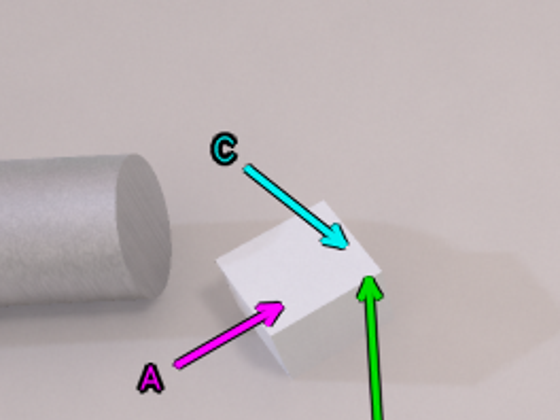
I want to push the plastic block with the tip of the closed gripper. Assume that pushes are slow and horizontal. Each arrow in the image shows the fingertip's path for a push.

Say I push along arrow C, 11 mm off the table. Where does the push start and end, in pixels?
From (247, 168) to (343, 244)

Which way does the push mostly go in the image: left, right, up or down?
right

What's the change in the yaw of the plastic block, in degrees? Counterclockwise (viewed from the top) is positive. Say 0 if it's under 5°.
-37
